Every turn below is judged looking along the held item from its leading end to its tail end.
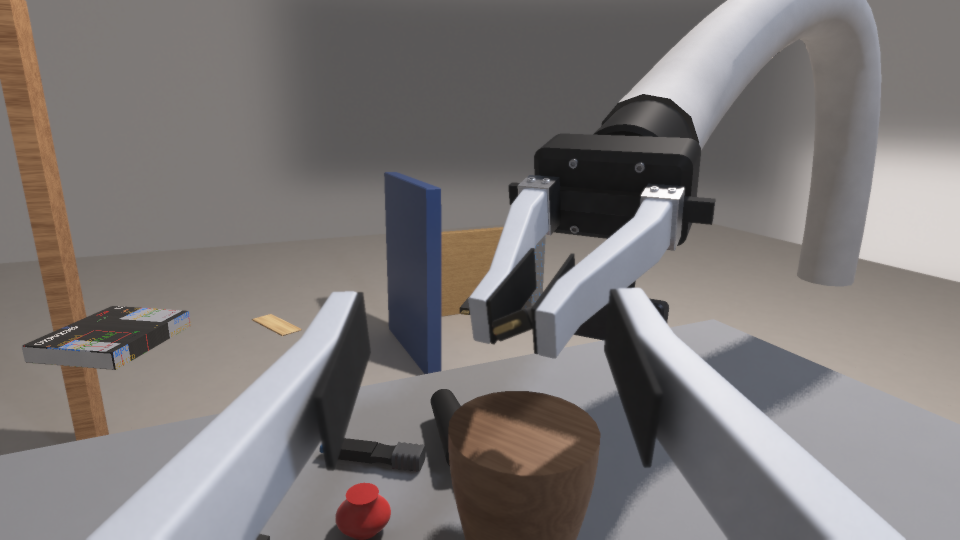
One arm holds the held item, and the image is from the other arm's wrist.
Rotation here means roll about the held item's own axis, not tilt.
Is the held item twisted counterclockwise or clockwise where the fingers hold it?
Counterclockwise
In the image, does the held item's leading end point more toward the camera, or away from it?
Toward
